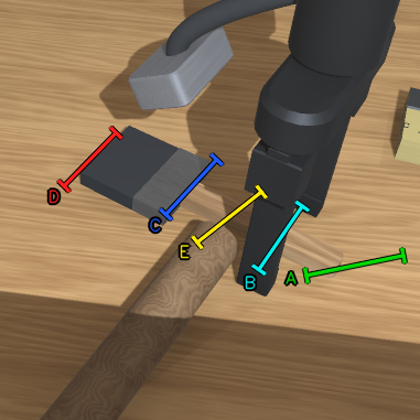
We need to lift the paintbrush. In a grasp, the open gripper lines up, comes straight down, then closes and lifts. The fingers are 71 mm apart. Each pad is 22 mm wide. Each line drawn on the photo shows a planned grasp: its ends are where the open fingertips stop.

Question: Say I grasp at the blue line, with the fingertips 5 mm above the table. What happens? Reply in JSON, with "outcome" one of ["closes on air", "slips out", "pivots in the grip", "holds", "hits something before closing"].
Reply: {"outcome": "hits something before closing"}
